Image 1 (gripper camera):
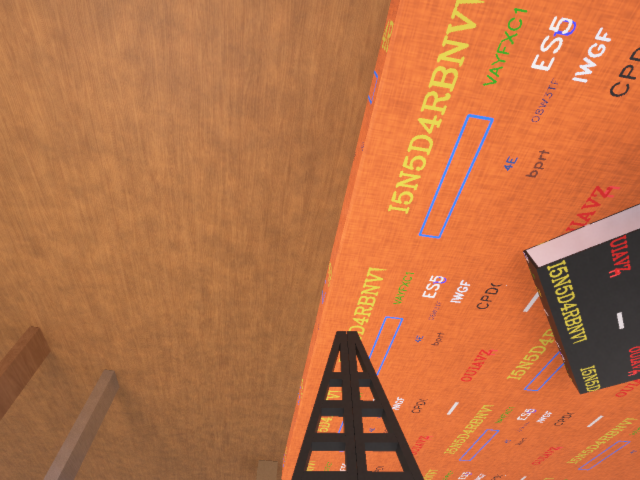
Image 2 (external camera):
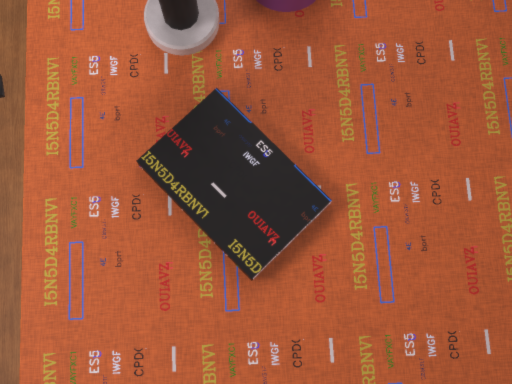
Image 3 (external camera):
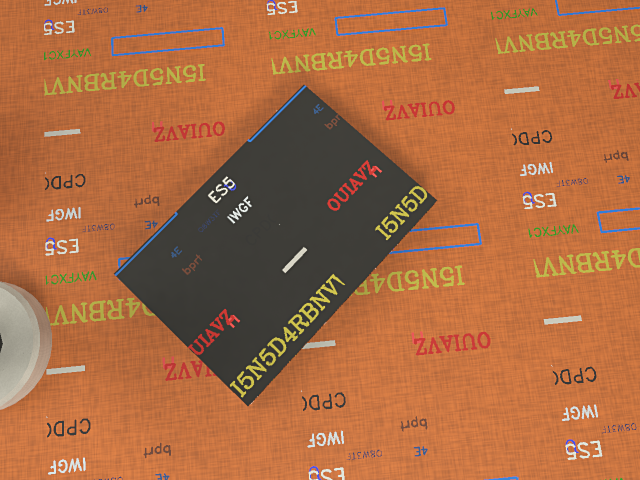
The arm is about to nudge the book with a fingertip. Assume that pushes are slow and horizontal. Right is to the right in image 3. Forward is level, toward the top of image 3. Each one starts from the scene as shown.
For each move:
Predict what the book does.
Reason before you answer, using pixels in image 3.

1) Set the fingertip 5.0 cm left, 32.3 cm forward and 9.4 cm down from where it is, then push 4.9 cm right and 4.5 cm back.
Center of mass: [278, 239]
Path: [182, 145] to [248, 206]
Looking along the push, its line passes 0.3 cm left of the center of mass.
That leaves almost no lever to turn it.
Answer: It slides along with almost no turn.

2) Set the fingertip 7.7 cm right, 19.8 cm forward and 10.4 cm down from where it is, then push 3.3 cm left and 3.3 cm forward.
Center of mass: [278, 239]
Path: [361, 322] to [313, 275]
The line of the push goes through the center of mass.
That leaves almost no lever to turn it.
Answer: It slides along with almost no turn.

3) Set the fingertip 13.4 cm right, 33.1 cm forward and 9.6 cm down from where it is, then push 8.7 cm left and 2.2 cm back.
Center of mass: [278, 239]
Path: [438, 136] to [317, 164]
Looking along the push, its line passes 4.6 cm right of the center of mass.
Pushing on the right turns it counterclockwise.
Answer: It slides, and turns counterclockwise by about 10° (seen from above).

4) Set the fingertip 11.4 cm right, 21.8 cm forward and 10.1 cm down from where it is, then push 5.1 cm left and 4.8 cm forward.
Center of mass: [278, 239]
Path: [413, 292] to [339, 225]
Looking along the push, its line passes 3.7 cm right of the center of mass.
Pushing on the right turns it counterclockwise.
Answer: It slides, and turns counterclockwise by about 15° (seen from above).

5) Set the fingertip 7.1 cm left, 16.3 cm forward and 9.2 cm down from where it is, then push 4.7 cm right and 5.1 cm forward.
Center of mass: [278, 239]
Path: [138, 374] to [213, 297]
Looking along the push, its line passes 0.4 cm left of the center of mass.
That leaves almost no lever to turn it.
Answer: It slides along with almost no turn.

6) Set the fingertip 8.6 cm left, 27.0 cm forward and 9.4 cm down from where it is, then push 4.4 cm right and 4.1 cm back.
Center of mass: [278, 239]
Path: [127, 217] to [188, 275]
Looking along the push, its line passes 6.1 cm right of the center of mass.
Pushing on the right turns it counterclockwise.
Answer: It slides, and turns counterclockwise by about 15° (seen from above).
